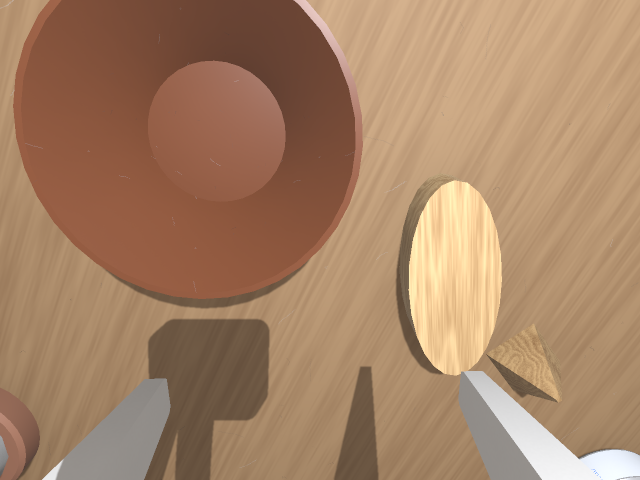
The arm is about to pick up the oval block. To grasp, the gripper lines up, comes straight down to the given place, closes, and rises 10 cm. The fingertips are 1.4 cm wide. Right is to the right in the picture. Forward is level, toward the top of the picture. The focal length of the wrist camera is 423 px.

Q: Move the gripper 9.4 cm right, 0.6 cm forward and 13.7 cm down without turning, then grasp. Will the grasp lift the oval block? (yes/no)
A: yes

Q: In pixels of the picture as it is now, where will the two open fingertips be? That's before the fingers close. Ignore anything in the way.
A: (381, 247) and (532, 244)

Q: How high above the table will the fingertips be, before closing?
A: 1.4 cm
